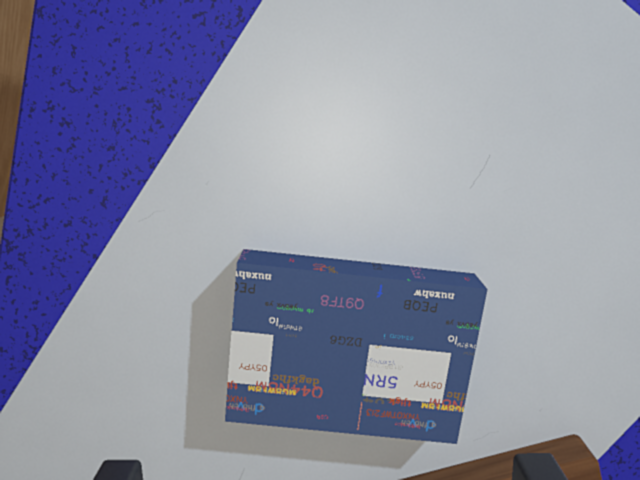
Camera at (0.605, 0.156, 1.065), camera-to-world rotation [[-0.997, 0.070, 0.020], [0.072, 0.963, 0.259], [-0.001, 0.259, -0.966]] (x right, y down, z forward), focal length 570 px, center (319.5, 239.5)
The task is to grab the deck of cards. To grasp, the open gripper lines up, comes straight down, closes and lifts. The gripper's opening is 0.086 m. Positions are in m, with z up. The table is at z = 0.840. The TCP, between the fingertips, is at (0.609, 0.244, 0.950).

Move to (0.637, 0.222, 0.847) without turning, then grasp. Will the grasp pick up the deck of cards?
No.

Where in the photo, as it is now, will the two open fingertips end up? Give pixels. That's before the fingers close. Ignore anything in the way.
(145, 265) and (359, 261)

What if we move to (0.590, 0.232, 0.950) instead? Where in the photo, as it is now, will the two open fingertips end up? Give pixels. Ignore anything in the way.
(220, 428) and (597, 422)

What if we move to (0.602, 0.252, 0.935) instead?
(193, 464) and (521, 459)

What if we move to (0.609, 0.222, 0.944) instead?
(137, 382) and (504, 376)
